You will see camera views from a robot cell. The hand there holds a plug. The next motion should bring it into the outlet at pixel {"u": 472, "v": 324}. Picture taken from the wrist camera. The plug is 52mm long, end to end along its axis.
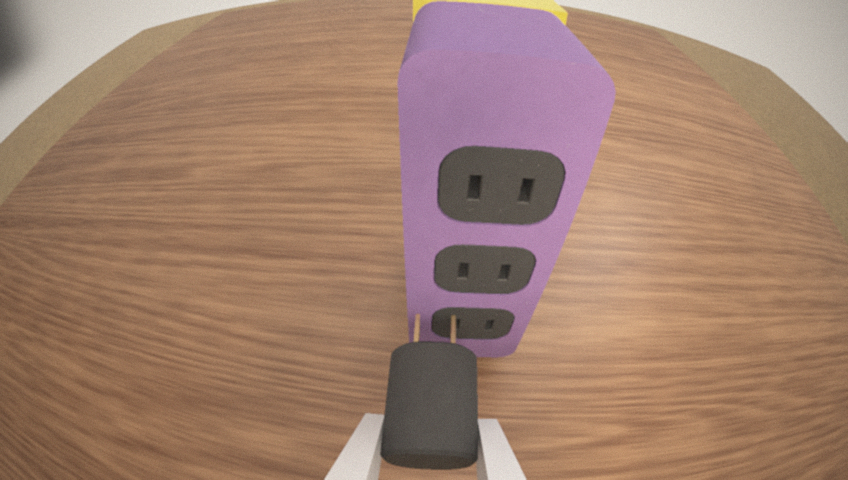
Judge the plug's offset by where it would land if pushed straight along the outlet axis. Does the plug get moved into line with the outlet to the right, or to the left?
right
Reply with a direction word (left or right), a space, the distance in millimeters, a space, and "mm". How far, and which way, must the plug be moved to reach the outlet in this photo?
right 13.5 mm
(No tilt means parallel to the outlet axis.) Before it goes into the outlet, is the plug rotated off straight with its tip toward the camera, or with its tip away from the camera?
It's rotated with its tip away from the camera.
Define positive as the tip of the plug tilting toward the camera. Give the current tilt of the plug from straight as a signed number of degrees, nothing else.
-2.5
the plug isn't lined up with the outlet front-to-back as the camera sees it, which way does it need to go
back, away from the camera
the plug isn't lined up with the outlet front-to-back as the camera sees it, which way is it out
forward, toward the camera
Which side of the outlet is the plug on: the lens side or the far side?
the lens side
